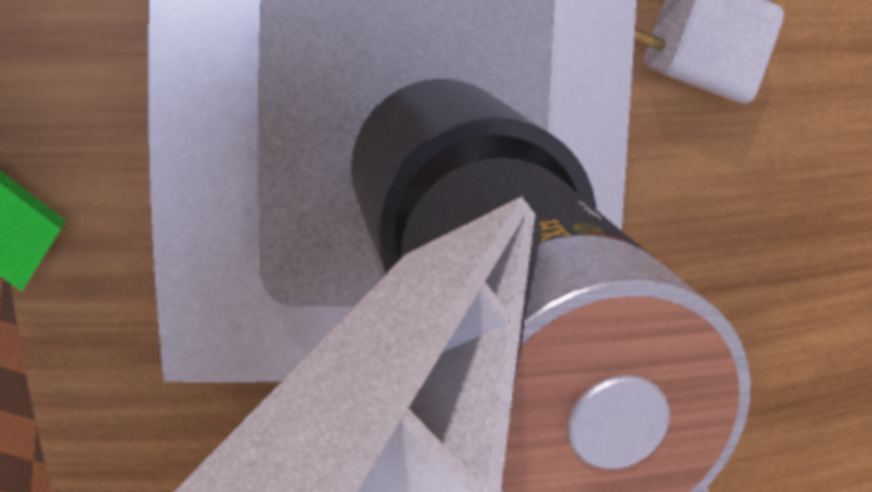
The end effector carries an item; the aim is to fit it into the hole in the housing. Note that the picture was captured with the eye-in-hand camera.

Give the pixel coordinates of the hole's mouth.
(490, 229)
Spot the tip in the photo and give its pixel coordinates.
(497, 252)
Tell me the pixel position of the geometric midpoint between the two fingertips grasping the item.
(555, 345)
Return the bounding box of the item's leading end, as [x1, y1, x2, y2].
[401, 158, 589, 340]
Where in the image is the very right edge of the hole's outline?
(582, 220)
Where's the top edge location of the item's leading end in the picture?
(494, 158)
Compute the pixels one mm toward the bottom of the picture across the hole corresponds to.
5.3
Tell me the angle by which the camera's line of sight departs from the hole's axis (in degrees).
22 deg
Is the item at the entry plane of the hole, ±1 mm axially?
no
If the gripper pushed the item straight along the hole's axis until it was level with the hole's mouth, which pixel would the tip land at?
(485, 236)
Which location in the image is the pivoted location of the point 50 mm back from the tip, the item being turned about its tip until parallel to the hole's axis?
(601, 379)
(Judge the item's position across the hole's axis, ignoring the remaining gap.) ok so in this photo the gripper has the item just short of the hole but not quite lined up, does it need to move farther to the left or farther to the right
farther to the right
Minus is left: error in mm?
-1 mm
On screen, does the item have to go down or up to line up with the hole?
Up
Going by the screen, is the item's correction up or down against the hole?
The correction is up on the screen.
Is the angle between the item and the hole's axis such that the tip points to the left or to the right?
right
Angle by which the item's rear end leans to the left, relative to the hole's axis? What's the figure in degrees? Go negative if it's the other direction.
2
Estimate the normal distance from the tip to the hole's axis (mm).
2 mm
